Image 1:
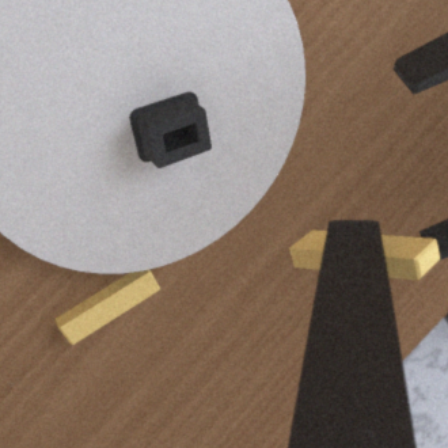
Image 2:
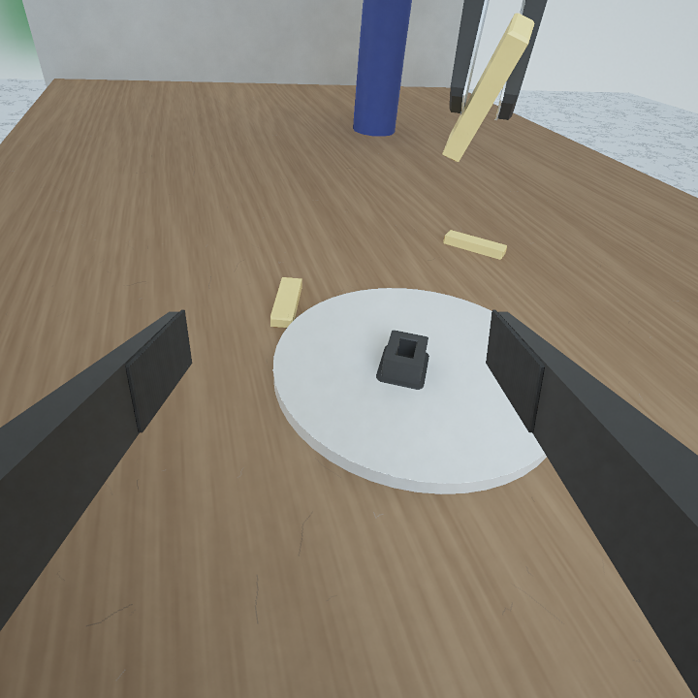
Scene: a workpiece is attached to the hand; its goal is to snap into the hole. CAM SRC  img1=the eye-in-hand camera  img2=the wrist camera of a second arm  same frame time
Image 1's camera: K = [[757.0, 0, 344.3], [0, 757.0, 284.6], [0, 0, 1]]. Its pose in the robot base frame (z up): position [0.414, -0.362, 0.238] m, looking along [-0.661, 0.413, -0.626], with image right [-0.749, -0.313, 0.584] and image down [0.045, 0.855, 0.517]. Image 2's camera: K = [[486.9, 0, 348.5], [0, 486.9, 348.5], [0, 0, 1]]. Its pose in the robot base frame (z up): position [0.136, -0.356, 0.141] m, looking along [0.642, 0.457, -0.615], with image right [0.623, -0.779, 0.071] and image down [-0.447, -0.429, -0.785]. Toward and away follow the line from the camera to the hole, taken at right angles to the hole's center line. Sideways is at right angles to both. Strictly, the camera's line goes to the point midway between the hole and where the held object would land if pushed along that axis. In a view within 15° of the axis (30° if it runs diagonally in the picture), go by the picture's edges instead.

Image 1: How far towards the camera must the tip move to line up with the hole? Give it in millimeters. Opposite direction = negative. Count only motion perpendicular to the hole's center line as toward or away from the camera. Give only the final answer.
-4.1
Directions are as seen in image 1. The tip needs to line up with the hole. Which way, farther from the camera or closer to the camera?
Farther
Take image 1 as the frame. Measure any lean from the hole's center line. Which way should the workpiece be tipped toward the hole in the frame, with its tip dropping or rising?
rising
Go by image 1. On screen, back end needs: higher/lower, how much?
Lower, 27°
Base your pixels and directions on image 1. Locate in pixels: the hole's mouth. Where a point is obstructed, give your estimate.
(181, 138)
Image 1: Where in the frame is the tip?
(301, 248)
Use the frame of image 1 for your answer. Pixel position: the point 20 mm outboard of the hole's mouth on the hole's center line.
(208, 163)
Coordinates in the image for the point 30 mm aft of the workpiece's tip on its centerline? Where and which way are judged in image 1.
(394, 256)
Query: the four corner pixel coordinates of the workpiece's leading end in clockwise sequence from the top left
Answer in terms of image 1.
(289, 249), (309, 233), (313, 247), (293, 263)
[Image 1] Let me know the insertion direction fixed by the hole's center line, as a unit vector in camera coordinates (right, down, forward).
[-0.58, -0.52, 0.63]
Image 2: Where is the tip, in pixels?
(453, 149)
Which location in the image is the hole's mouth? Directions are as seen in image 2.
(406, 347)
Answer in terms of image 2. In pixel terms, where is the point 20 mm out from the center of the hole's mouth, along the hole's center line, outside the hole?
(414, 307)
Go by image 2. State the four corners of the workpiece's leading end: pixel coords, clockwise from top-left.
(450, 138), (462, 144), (455, 161), (443, 155)
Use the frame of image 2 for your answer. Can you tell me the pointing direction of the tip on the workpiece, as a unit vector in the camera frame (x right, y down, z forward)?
[-0.25, 0.43, 0.87]
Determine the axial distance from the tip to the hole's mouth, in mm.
79.8 mm
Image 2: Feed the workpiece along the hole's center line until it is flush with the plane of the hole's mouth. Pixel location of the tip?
(414, 344)
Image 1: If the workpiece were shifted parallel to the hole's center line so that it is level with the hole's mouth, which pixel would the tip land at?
(172, 133)
